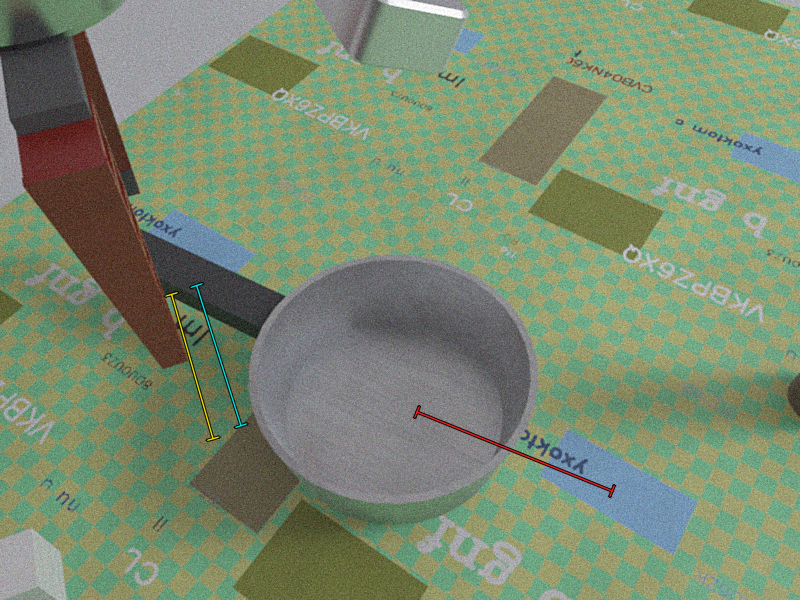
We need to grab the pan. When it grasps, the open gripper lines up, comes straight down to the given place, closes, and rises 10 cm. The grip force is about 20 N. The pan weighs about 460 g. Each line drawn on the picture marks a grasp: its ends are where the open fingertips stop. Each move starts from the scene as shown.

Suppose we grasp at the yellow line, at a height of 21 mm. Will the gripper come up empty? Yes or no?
Yes

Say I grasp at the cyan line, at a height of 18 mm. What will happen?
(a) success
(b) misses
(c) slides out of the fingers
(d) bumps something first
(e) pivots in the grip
d
